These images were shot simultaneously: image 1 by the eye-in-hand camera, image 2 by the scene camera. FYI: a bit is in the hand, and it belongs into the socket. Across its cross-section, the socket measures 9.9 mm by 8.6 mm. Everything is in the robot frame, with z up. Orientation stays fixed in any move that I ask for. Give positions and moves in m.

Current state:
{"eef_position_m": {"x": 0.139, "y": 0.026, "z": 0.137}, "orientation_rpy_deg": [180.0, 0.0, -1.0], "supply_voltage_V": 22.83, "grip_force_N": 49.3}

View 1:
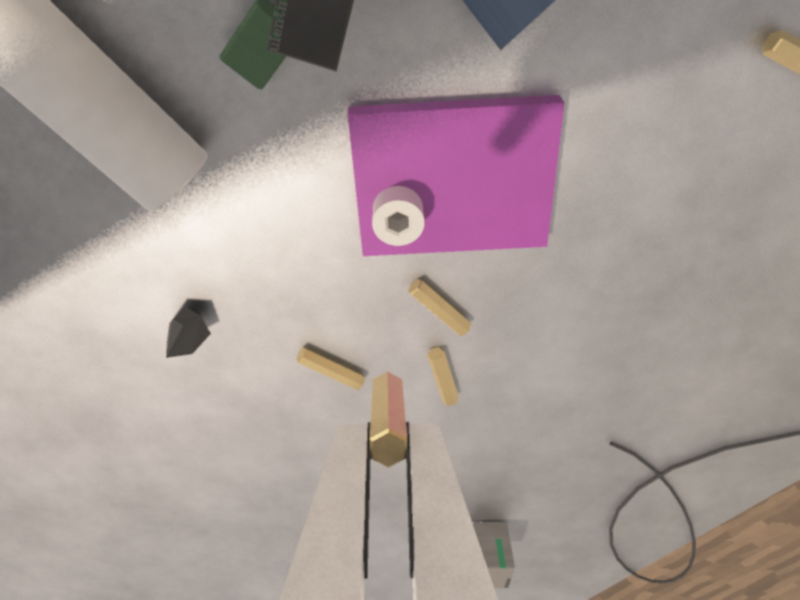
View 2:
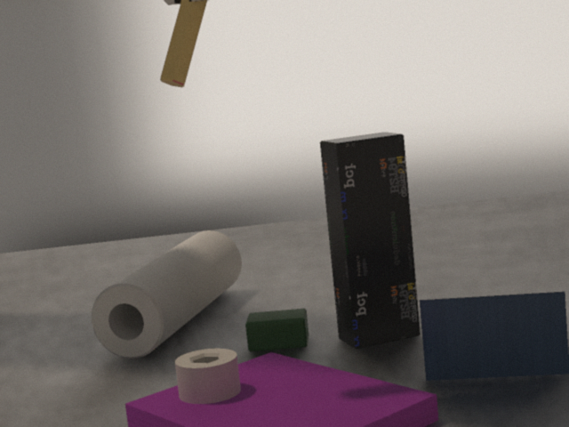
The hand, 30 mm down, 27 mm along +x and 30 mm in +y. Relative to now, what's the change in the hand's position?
{"x": 0.027, "y": 0.030, "z": -0.030}
